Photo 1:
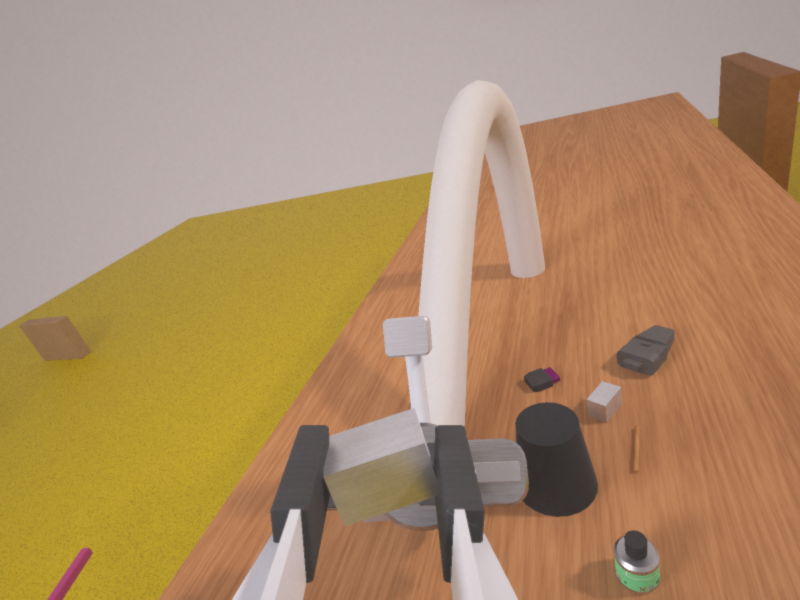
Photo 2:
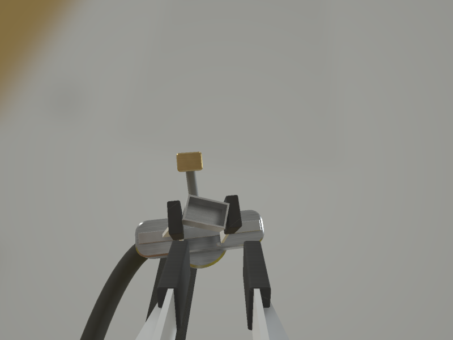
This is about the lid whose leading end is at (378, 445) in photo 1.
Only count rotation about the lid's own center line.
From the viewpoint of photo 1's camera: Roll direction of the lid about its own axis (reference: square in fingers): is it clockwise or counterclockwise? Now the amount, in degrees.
Counterclockwise, 17.1°
